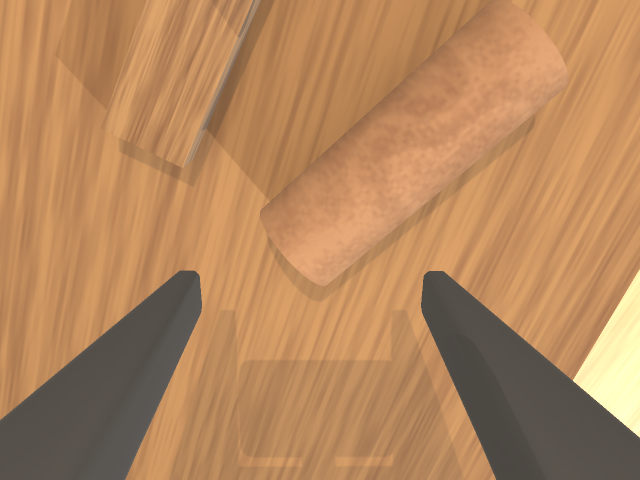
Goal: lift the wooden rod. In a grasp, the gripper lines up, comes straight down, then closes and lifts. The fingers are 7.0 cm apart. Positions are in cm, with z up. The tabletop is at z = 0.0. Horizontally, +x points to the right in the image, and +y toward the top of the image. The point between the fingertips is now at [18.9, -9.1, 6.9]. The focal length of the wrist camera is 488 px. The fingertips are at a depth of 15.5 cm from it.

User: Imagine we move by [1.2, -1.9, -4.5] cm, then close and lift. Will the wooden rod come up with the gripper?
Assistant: No

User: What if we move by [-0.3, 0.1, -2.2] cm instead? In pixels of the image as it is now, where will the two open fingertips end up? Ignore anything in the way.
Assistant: [205, 261] and [400, 261]

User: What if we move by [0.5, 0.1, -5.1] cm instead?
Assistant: [240, 235] and [409, 235]

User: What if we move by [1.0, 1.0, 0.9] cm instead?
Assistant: [225, 274] and [463, 275]

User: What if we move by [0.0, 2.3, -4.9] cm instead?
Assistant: [222, 182] and [400, 183]
